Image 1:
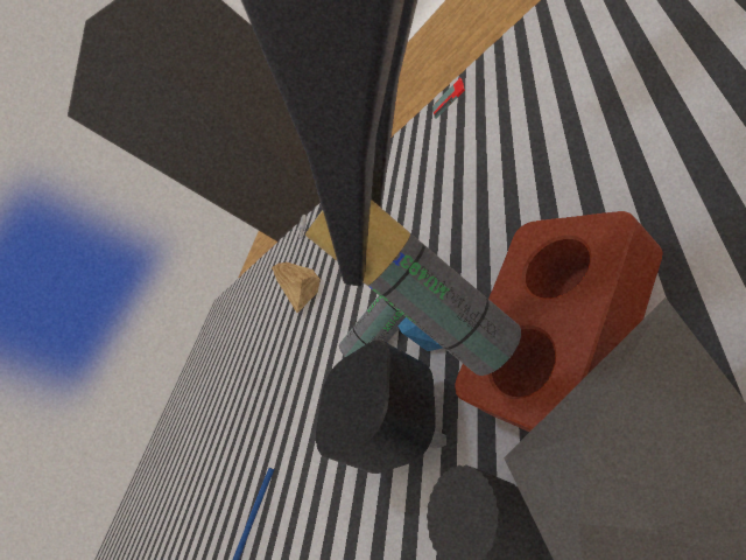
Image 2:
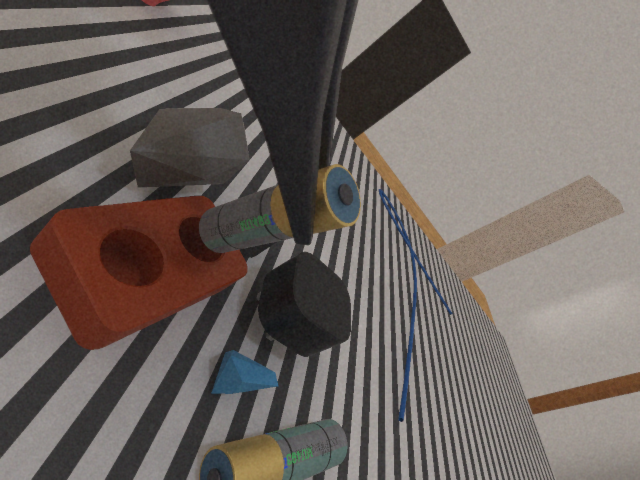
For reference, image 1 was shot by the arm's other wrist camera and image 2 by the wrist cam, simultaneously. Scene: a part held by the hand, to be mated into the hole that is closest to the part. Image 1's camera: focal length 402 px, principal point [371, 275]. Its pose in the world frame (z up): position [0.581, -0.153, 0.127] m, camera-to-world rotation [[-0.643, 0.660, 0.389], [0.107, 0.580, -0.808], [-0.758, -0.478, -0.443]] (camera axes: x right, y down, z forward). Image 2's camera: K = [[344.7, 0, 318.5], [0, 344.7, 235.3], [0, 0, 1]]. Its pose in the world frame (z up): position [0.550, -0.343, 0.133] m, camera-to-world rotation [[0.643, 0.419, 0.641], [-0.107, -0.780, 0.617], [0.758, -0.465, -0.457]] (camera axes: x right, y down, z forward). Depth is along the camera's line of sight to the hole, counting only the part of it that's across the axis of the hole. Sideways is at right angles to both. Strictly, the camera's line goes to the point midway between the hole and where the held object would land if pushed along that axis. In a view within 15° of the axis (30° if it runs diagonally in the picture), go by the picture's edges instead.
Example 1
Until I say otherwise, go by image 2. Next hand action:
Tilt the part's tail end 12.5 deg toward the top of the picture and 15.9 deg away from the viewer, pivoting on its tip. Shift the part 1.5 mm toward the top of the picture. Then guide it straight in.
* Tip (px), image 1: [496, 348]
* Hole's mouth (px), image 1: [519, 360]
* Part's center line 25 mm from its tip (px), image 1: [438, 300]
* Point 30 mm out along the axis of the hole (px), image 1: [459, 321]
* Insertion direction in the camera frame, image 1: [0.76, 0.48, 0.44]
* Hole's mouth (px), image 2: [203, 238]
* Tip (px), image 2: [219, 230]
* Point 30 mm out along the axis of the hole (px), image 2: [245, 205]
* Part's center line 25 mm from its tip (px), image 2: [255, 220]
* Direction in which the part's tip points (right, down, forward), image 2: [-0.77, 0.16, 0.62]
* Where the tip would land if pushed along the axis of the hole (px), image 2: [205, 240]
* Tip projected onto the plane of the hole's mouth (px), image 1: [515, 361]
